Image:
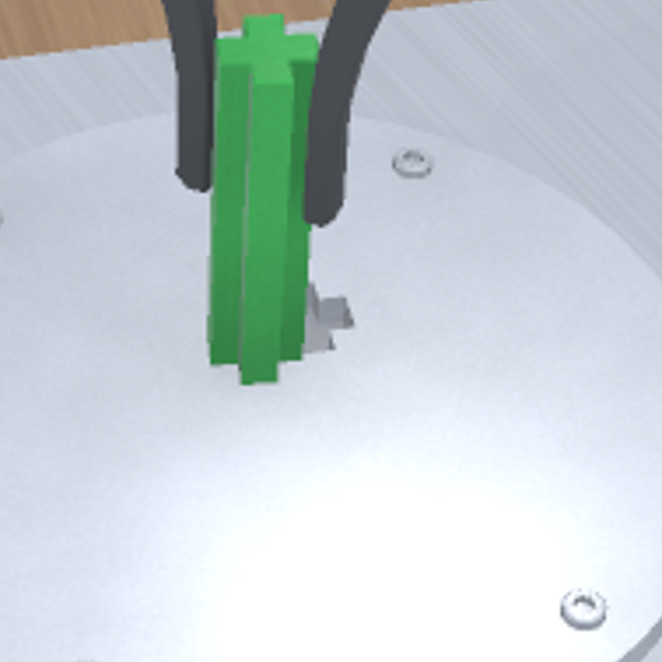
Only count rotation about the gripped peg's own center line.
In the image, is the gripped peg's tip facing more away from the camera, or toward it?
away
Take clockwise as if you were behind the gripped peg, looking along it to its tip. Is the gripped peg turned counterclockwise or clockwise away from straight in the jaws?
counterclockwise
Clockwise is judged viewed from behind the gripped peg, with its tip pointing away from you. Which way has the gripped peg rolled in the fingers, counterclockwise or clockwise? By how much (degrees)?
counterclockwise, 28°
